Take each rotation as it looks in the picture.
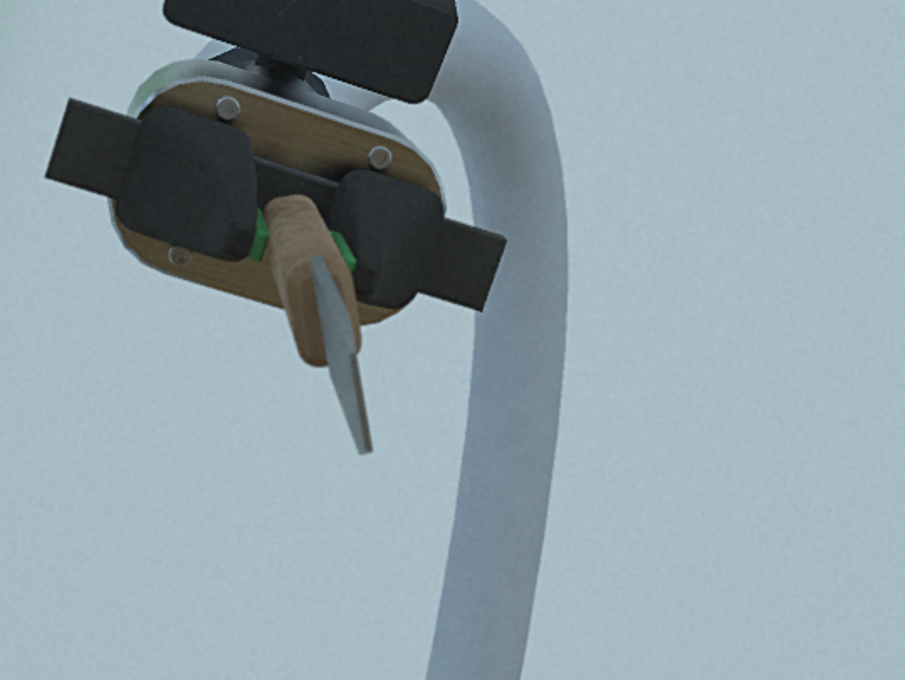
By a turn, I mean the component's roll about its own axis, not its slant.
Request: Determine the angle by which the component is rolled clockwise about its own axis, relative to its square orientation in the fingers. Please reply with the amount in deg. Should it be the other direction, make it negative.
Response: -28
